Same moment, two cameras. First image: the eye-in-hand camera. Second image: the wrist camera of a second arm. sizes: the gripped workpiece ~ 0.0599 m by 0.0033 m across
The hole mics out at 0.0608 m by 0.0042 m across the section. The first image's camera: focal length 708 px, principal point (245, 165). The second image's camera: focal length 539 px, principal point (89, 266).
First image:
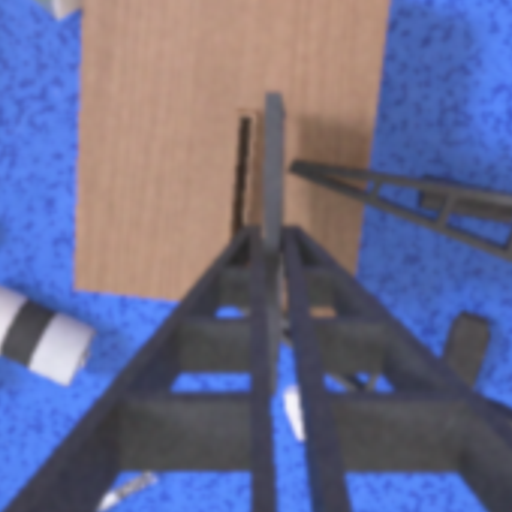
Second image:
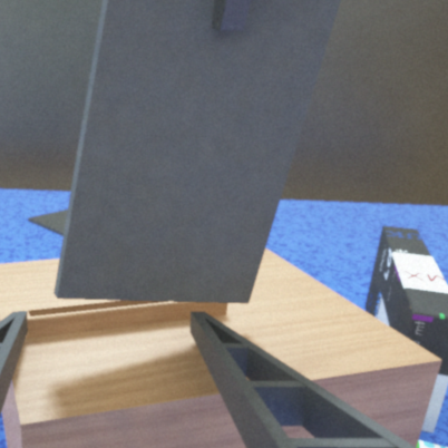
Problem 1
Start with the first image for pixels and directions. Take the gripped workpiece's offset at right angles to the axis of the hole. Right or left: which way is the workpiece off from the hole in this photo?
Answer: It's off to the right.
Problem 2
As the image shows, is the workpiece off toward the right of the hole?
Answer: Yes
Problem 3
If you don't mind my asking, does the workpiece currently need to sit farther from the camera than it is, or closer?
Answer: farther
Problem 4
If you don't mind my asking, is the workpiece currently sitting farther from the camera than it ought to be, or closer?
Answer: closer
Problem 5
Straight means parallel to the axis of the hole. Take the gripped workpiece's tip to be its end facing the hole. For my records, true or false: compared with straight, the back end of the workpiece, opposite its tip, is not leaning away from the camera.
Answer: True
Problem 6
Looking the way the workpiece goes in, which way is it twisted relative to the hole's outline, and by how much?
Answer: Counterclockwise, 5°
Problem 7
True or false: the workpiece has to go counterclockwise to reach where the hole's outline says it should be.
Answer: False.
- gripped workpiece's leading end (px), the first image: (278, 205)
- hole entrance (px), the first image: (238, 207)
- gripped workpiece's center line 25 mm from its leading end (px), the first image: (277, 213)
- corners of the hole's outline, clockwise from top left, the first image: (239, 115), (252, 116), (237, 294), (225, 292)
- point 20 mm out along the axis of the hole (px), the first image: (232, 225)
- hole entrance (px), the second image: (128, 302)
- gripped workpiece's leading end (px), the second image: (157, 299)
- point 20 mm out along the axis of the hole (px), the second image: (130, 241)
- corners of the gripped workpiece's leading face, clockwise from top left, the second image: (53, 293), (242, 299), (248, 303), (56, 299)
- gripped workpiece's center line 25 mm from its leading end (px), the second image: (177, 213)
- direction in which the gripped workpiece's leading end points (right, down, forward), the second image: [-0.17, 0.93, 0.34]
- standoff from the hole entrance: 7.0 mm
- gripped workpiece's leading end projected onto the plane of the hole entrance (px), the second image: (155, 321)
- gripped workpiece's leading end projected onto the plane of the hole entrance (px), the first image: (279, 199)
